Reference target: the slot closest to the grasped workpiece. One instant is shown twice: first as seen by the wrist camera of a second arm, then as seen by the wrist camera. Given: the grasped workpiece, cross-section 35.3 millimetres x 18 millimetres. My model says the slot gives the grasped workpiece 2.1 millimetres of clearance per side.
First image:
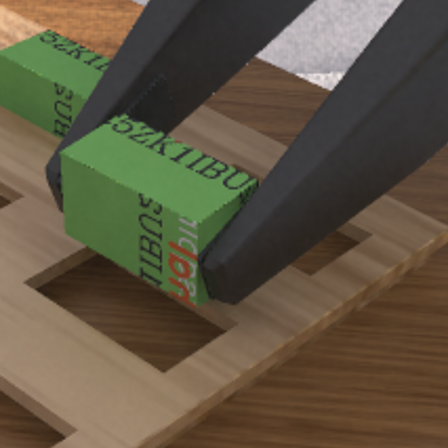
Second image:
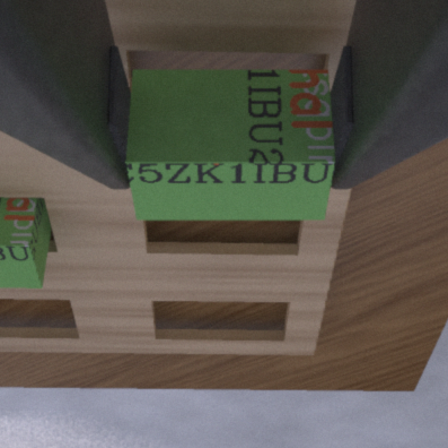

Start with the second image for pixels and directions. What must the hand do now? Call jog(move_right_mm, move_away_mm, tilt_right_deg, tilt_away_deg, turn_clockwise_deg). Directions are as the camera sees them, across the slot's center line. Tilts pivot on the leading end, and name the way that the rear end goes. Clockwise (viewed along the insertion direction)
jog(-0.7, 7.5, 0, -5, 1)
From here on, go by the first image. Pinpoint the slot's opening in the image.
(129, 302)
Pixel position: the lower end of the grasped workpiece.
(158, 248)
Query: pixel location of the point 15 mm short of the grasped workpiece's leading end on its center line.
(158, 189)
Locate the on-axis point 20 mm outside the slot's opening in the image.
(133, 221)
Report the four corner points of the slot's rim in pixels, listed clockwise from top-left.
(22, 282), (98, 239), (239, 323), (163, 373)
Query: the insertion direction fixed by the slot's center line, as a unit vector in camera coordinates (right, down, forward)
[-0.02, 0.84, 0.54]
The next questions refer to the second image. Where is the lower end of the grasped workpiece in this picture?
(230, 102)
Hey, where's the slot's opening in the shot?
(227, 94)
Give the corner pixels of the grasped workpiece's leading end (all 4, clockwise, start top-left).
(132, 69), (328, 69), (318, 132), (142, 132)
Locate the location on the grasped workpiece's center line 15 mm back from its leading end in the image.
(230, 166)
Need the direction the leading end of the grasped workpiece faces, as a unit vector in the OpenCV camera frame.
[0.00, -0.87, 0.49]
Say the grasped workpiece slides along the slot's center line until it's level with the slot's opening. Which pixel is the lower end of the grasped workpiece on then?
(230, 66)
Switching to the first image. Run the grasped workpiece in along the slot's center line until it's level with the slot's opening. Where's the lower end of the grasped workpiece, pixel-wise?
(156, 288)
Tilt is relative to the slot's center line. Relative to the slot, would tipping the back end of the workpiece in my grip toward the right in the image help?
Yes
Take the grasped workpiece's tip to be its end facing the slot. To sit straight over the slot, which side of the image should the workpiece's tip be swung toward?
Left
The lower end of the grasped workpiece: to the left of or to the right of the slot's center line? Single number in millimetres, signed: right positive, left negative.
5
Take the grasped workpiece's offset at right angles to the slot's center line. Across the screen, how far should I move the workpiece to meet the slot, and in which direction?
5 mm to the left
